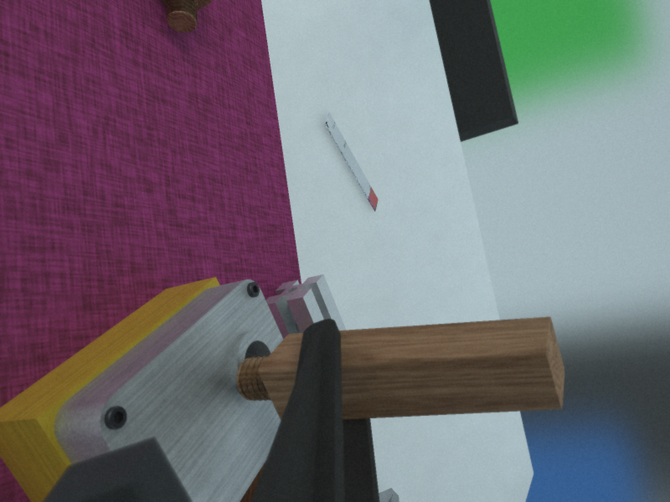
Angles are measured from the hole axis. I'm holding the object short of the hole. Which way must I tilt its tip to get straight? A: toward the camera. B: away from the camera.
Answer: A

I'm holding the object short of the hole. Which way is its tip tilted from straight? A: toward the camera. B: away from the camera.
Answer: B

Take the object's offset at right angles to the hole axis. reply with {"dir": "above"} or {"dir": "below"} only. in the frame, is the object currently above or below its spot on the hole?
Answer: {"dir": "below"}

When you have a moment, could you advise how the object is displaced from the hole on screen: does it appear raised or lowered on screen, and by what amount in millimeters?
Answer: Lowered, 5 mm

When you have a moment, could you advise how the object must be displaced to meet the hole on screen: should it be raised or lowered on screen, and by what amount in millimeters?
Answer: Raised, 5 mm

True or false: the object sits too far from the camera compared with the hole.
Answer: False

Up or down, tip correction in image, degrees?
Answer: Down 2°

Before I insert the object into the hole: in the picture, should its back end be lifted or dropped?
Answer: Lifted

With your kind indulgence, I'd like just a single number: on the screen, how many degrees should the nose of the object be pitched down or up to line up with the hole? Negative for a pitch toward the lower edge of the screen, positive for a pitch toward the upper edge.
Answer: -2°
